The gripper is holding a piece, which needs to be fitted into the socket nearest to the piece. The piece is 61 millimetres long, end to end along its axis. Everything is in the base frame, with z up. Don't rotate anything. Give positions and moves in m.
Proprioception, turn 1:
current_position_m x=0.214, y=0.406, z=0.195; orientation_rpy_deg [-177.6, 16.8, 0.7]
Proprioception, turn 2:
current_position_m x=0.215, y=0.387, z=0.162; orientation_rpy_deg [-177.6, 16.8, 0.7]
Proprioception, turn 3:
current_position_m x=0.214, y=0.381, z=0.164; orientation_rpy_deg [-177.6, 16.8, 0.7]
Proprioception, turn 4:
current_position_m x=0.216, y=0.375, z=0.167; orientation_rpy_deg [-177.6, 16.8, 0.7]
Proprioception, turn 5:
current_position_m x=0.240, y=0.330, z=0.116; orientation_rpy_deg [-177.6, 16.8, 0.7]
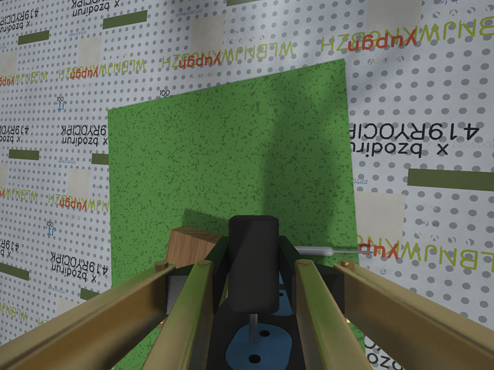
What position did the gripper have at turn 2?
x=0.215, y=0.387, z=0.162
